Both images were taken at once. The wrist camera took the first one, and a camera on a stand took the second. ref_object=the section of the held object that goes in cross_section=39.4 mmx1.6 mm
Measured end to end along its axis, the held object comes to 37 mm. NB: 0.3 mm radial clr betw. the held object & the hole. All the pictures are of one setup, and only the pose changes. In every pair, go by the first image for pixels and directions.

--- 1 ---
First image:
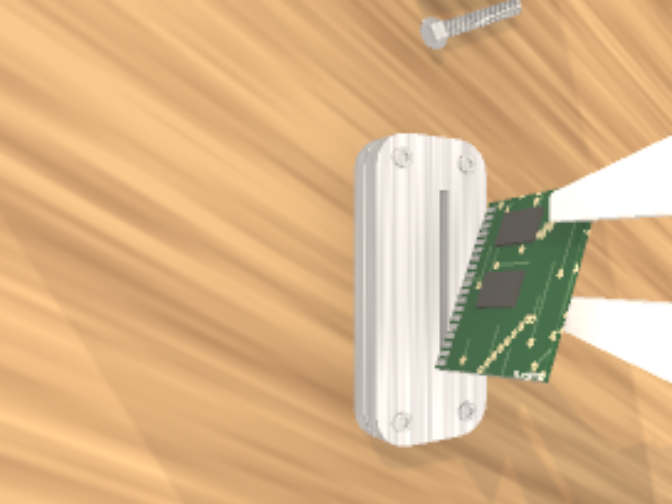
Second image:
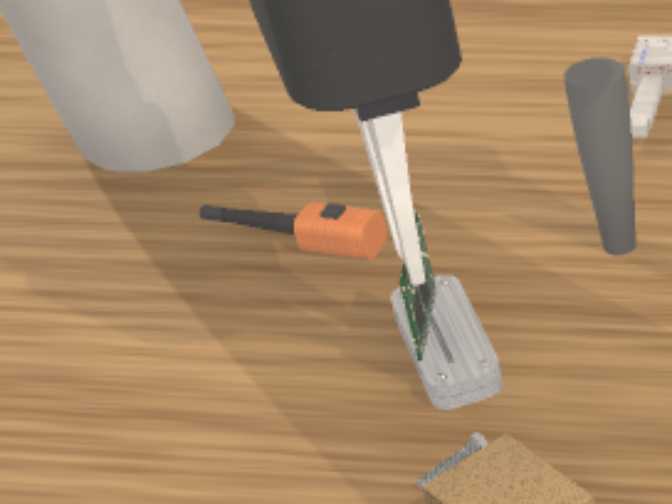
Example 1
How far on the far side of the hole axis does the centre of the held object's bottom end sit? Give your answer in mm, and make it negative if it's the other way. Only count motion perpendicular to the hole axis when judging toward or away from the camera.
+3
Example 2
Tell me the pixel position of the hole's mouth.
(444, 279)
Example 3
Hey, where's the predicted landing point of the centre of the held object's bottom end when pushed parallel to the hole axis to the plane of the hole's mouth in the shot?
(455, 283)

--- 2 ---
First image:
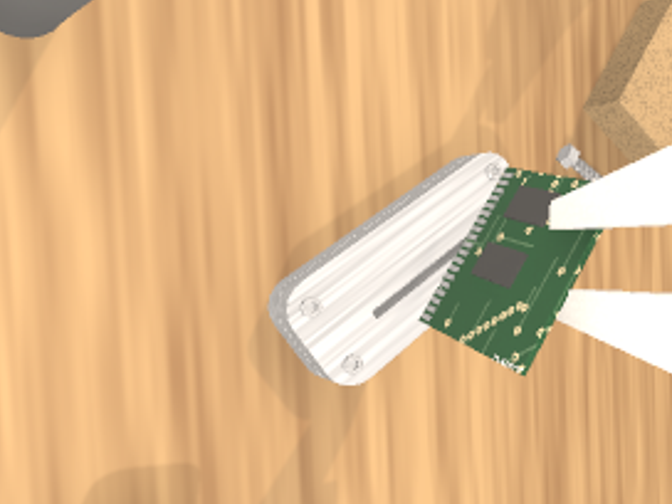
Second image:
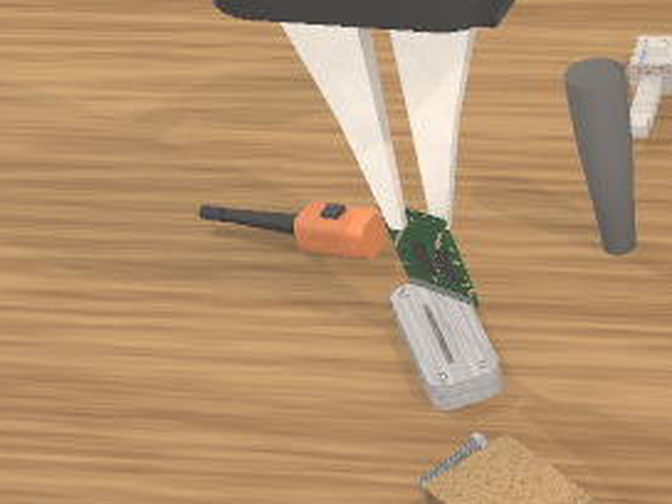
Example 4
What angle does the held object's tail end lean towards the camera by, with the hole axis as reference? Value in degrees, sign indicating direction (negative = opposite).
0
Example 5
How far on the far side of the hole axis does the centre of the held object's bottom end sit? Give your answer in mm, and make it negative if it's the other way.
-3
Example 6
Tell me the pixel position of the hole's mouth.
(438, 264)
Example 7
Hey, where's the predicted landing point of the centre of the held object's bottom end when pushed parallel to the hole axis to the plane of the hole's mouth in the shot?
(428, 243)

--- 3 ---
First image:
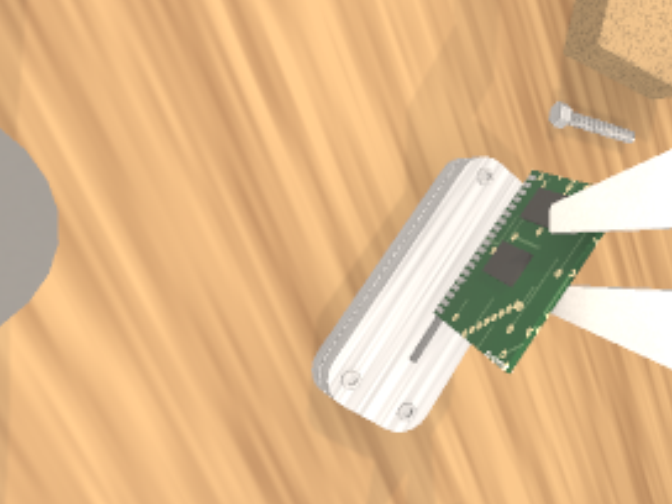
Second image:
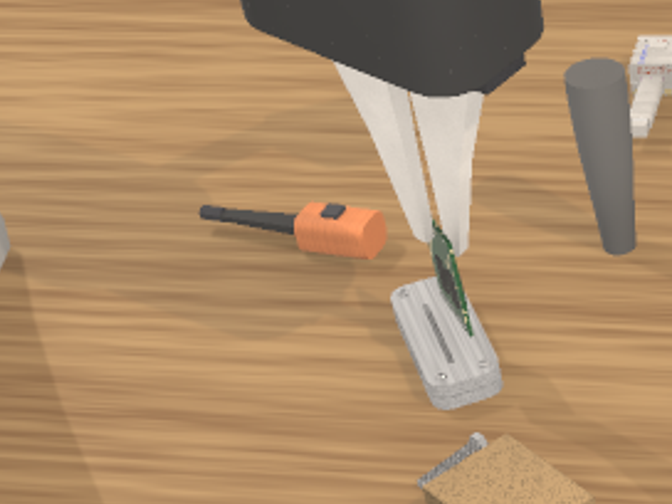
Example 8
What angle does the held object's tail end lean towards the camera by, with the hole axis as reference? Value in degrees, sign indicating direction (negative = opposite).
+4
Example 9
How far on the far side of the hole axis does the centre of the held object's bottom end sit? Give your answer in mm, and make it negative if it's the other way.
-2
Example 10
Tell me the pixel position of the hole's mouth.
(457, 289)
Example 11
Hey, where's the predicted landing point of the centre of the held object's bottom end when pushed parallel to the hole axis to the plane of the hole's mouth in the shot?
(459, 238)
